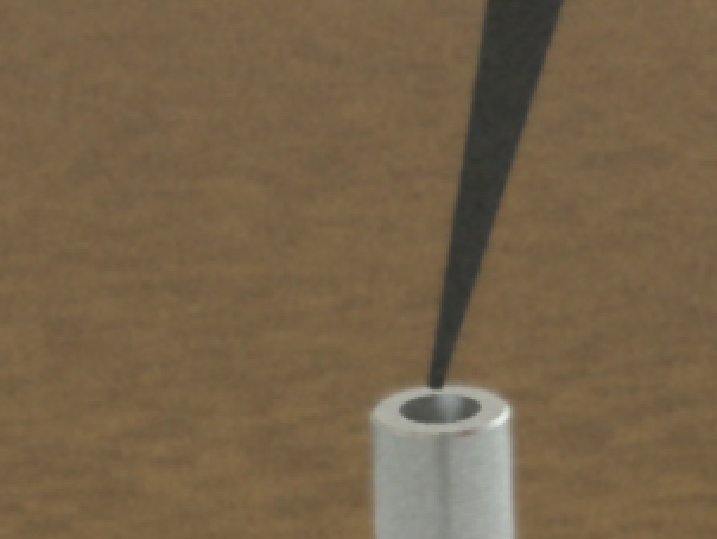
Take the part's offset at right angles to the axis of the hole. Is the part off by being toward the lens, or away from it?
Toward the lens, 3.5 mm.

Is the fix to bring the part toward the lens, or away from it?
Away from the lens, 3.5 mm.

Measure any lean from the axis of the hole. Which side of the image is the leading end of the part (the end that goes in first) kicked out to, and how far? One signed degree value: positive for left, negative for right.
14°

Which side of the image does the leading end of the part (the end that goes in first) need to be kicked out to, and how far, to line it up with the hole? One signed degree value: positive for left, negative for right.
-14°

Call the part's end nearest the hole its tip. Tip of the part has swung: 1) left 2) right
1
